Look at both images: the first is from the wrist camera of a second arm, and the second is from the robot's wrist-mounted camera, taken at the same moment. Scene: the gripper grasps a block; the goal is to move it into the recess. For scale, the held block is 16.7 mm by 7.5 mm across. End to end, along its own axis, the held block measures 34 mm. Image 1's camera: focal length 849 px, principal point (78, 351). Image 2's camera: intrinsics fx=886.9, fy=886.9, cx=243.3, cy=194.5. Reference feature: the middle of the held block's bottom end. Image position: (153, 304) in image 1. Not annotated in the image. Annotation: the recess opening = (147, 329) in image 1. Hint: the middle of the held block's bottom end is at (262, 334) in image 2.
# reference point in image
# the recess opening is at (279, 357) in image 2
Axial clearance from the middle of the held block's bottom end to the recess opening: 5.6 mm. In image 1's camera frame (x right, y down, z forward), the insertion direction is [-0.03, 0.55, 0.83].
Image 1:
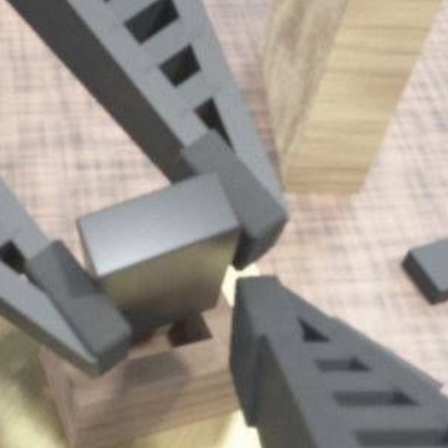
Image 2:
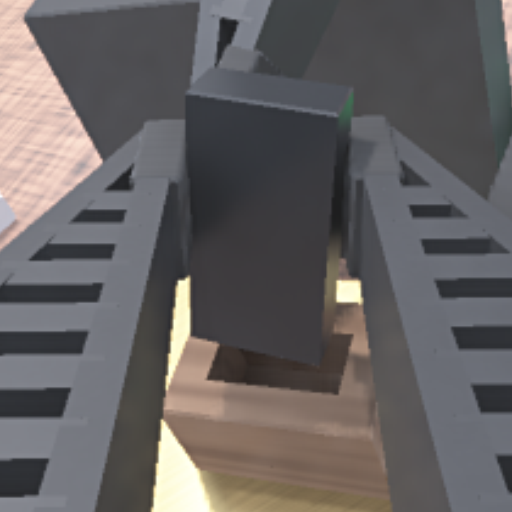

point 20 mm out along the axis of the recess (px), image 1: (162, 243)
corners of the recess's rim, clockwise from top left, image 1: (81, 319), (191, 293), (213, 338), (100, 367)
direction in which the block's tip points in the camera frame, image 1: [0.08, 0.21, 0.97]
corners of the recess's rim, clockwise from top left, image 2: (226, 323), (353, 334), (338, 394), (205, 380)
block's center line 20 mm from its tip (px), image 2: (266, 199)
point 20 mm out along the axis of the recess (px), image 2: (233, 260)
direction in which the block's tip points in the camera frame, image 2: [-0.01, 0.86, 0.51]
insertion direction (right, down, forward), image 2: [0.29, 0.68, 0.67]
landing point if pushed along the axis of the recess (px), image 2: (274, 359)
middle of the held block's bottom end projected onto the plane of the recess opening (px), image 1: (150, 326)
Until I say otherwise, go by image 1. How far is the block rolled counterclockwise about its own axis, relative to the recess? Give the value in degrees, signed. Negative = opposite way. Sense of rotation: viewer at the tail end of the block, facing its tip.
1
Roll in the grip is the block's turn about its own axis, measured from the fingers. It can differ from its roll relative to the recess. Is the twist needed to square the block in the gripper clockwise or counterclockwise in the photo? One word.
counterclockwise
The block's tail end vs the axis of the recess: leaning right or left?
left
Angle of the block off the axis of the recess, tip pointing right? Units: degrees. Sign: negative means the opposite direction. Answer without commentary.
2
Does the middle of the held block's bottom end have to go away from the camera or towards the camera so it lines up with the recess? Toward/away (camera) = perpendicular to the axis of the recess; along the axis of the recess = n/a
towards
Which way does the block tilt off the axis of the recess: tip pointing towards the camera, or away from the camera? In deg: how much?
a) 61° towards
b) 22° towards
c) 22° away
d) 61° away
c
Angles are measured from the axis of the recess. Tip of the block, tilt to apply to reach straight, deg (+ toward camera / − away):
22°
